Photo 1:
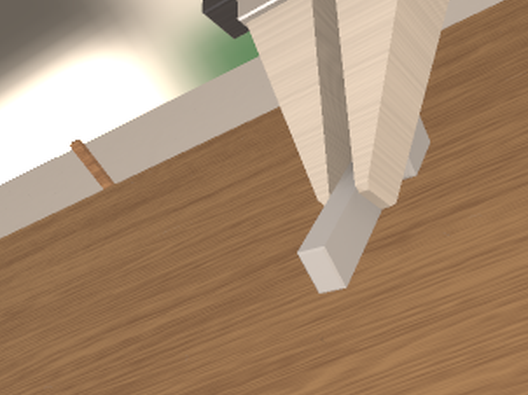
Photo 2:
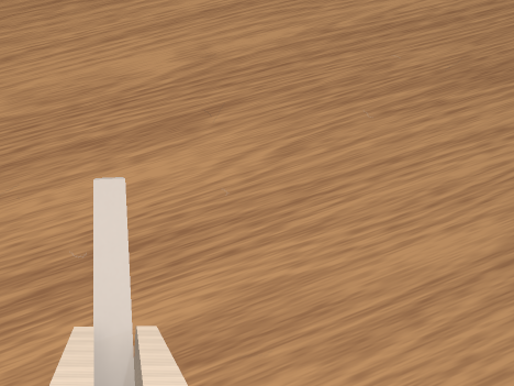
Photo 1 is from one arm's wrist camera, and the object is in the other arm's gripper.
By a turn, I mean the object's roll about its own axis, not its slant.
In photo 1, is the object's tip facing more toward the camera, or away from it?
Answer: Toward

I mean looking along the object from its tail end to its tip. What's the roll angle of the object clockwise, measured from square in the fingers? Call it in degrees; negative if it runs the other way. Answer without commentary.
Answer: -4.4

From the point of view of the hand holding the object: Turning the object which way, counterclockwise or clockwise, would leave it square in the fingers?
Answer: Clockwise

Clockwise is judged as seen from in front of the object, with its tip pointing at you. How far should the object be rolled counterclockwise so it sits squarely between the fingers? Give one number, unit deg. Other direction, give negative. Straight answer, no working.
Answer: 4.4

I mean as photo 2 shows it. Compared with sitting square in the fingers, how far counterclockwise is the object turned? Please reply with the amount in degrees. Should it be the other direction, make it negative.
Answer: 4.4
